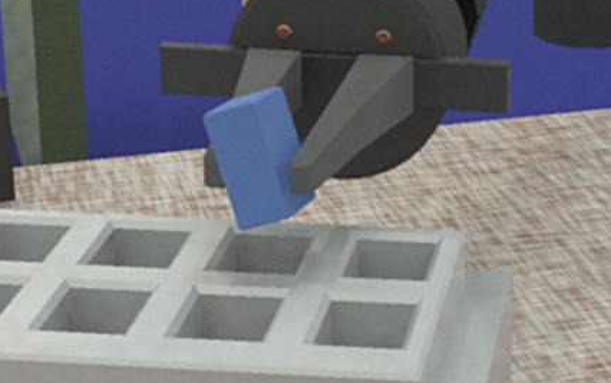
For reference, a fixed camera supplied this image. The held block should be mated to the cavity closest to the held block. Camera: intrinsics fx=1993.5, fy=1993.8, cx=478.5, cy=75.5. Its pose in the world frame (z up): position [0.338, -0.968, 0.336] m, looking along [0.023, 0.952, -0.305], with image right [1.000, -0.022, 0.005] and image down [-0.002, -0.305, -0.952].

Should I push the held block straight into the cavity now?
No. Swing the held block's back end 16° right and 13° towards the camera, pivoting on its bottom. Twist it 7° counterclockwise, as seen from its back end. Move the held block 0.0049 m left and 0.0065 m away from the camera. Then guide it straight in.
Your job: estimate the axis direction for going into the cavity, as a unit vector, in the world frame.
[0.00, 0.00, -1.00]
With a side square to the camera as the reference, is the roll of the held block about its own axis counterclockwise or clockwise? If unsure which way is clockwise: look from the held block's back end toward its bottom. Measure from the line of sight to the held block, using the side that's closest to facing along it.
clockwise
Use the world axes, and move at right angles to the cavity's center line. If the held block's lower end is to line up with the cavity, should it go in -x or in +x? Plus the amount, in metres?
-x, 0.0054 m
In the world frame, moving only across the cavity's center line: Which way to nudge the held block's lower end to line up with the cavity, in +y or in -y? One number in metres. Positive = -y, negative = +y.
-0.0060
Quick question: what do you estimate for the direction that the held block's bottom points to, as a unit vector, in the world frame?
[0.29, -0.19, -0.94]
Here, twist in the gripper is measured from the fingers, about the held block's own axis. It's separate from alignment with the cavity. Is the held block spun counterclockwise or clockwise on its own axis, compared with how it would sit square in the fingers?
clockwise
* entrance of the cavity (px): [263, 249]
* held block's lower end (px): [278, 214]
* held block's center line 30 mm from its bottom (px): [248, 118]
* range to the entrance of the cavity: 60.3 cm
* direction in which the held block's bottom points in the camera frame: [0.29, 0.95, 0.11]
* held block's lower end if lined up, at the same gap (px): [262, 207]
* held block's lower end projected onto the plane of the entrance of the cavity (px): [280, 257]
